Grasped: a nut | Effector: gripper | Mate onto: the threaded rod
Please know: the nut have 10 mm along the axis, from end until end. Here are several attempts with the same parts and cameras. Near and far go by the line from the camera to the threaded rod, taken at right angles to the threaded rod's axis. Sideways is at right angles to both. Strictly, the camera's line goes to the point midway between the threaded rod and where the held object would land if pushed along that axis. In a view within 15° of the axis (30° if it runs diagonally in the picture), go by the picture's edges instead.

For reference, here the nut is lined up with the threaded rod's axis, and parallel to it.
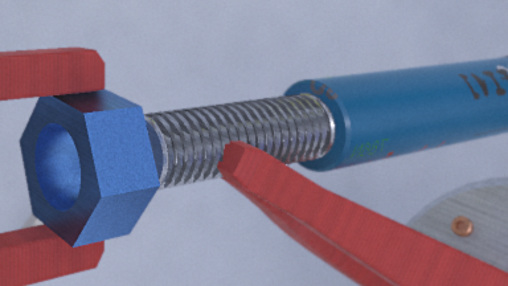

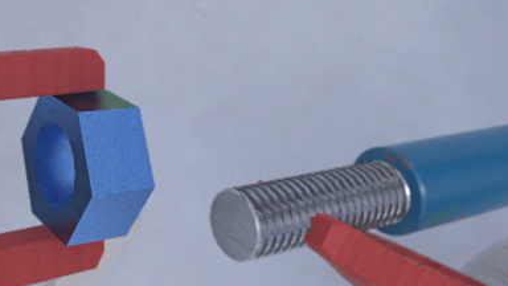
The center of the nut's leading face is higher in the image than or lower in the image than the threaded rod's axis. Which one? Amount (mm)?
Higher, 13.1 mm
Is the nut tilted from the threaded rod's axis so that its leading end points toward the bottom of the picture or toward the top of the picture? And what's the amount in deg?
Down, 1.6°

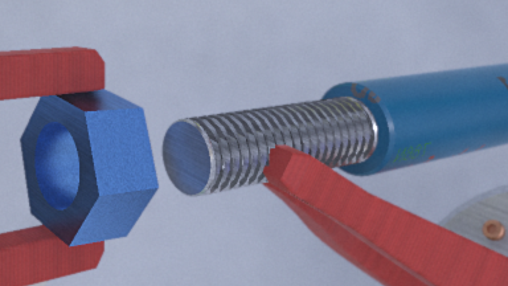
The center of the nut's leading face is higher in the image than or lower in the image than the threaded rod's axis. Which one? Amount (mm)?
Higher, 1.5 mm
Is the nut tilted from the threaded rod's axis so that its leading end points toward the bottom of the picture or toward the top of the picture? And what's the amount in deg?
Down, 2.5°
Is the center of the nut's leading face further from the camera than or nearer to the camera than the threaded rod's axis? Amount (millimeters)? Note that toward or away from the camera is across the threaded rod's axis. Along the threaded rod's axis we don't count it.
Further, 5.0 mm

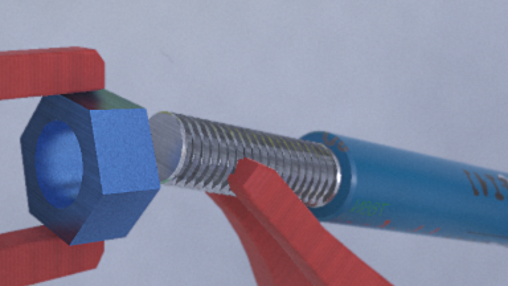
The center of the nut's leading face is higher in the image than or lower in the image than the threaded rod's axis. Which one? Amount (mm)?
Lower, 3.0 mm
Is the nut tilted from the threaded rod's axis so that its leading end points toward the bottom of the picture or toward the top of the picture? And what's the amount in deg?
Up, 10.4°
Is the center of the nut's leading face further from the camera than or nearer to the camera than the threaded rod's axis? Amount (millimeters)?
Nearer, 2.1 mm

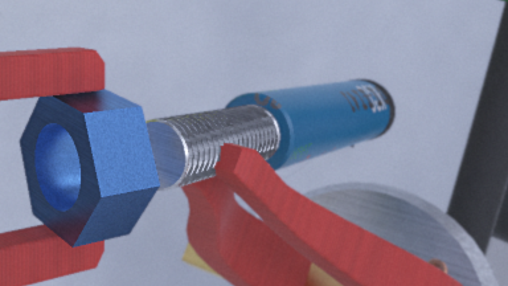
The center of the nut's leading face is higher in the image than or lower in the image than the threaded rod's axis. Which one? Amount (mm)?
Higher, 1.0 mm
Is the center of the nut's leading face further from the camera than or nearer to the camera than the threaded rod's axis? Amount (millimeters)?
Nearer, 1.5 mm

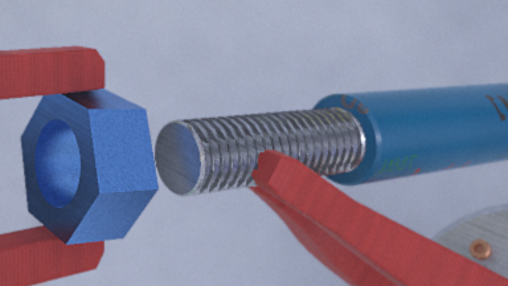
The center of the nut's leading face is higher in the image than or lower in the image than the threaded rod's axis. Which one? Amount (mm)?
Higher, 0.7 mm
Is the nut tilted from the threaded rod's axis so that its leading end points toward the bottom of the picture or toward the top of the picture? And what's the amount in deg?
Down, 3.0°
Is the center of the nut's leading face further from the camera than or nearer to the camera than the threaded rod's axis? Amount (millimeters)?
Further, 1.6 mm

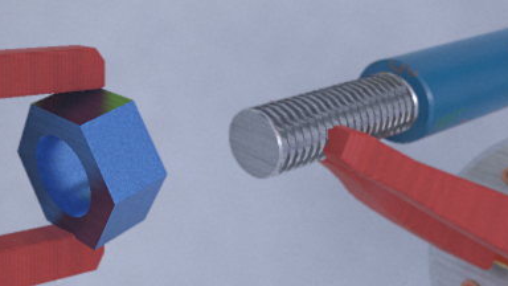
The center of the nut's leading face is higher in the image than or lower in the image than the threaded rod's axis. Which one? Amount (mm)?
Higher, 5.2 mm
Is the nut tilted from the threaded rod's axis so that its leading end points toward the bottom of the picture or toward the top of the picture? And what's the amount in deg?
Up, 9.8°
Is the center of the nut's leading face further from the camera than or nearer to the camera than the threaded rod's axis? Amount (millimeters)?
Further, 2.0 mm

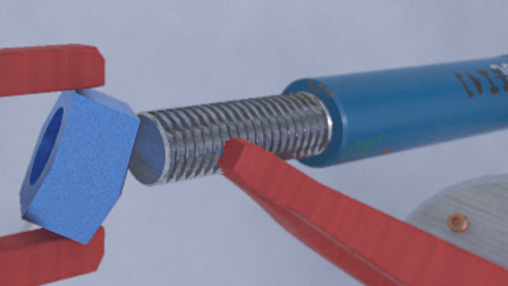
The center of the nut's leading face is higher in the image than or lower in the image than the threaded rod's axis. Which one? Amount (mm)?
Lower, 2.4 mm
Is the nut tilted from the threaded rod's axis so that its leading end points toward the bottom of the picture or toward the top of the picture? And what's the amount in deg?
Down, 30.1°
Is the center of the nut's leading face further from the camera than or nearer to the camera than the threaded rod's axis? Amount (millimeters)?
Nearer, 2.4 mm
